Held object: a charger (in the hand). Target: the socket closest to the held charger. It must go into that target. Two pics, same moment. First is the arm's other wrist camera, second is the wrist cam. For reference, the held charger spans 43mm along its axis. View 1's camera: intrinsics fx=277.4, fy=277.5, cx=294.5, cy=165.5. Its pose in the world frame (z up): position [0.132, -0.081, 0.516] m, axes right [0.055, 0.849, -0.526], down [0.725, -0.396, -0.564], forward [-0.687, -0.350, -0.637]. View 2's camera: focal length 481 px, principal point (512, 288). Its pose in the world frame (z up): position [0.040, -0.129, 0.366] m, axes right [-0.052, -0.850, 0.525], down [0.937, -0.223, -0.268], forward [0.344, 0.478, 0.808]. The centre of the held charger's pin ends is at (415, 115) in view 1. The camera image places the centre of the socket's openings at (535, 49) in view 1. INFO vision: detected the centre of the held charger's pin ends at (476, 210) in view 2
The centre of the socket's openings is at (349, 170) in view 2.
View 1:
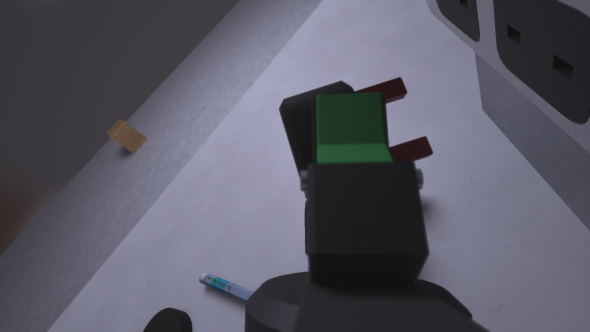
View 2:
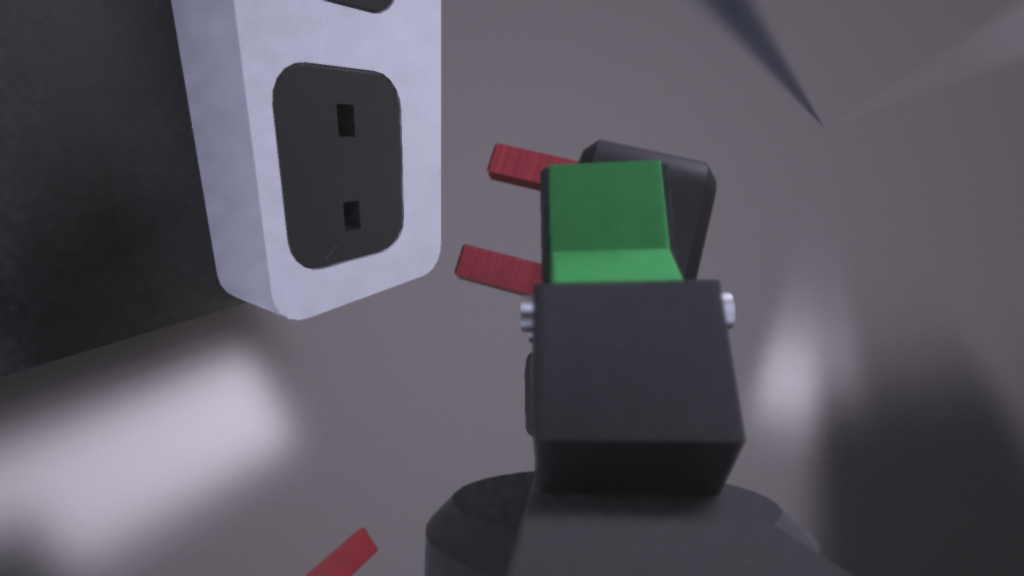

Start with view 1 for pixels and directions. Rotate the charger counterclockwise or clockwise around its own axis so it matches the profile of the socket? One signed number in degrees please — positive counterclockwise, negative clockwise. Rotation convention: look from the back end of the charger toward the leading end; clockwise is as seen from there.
33
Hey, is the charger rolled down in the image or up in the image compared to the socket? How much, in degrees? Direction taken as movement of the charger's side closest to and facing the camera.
33° down
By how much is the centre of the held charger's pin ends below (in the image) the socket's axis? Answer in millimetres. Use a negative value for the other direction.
3.0
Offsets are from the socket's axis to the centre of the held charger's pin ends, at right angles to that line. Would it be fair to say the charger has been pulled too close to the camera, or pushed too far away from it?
pulled
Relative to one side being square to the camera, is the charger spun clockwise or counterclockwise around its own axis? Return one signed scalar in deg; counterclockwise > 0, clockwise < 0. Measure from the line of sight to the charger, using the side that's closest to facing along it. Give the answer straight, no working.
15
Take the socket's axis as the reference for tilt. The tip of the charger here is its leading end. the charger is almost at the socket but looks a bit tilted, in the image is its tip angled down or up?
its tip is angled down.
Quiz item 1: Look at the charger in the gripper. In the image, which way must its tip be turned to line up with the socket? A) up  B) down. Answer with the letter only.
A
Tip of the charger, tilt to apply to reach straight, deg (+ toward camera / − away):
19°
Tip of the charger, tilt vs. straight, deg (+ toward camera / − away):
-19°
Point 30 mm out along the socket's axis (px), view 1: (432, 98)
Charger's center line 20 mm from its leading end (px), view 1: (358, 133)
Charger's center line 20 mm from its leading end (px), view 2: (572, 233)
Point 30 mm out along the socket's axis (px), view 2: (449, 185)
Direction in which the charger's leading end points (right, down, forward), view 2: [-0.96, -0.26, 0.15]
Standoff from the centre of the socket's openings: 37.2 mm
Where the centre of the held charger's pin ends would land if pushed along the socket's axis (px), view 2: (349, 187)
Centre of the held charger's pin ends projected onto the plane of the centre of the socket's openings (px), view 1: (544, 56)
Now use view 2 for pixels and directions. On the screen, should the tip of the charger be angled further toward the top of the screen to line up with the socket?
No
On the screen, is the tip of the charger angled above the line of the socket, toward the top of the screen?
Yes
